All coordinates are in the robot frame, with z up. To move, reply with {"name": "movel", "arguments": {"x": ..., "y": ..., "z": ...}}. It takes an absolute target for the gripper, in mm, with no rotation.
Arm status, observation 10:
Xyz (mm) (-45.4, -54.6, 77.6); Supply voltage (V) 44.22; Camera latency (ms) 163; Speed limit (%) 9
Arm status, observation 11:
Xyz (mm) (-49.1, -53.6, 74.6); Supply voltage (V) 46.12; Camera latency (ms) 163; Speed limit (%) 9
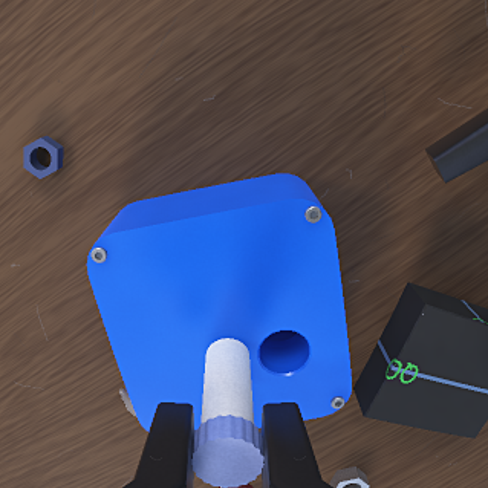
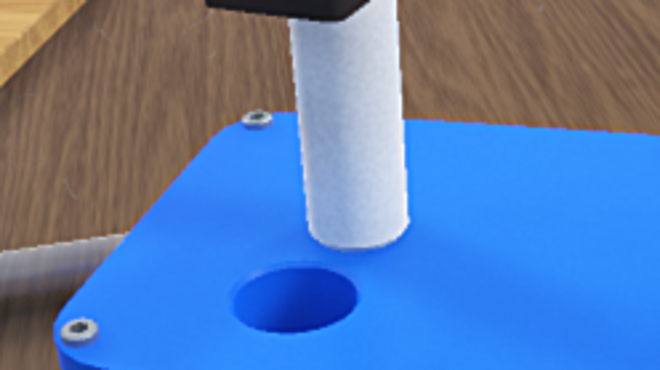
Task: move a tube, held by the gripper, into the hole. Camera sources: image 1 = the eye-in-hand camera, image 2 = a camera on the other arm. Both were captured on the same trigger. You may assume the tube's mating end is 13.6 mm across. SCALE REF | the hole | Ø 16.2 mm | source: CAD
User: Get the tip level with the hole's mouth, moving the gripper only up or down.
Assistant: {"name": "movel", "arguments": {"x": -49.1, "y": -53.6, "z": 74.4}}
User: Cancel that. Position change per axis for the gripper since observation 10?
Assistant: (-3.7, 1.0, -3.0)
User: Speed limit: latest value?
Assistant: 9%
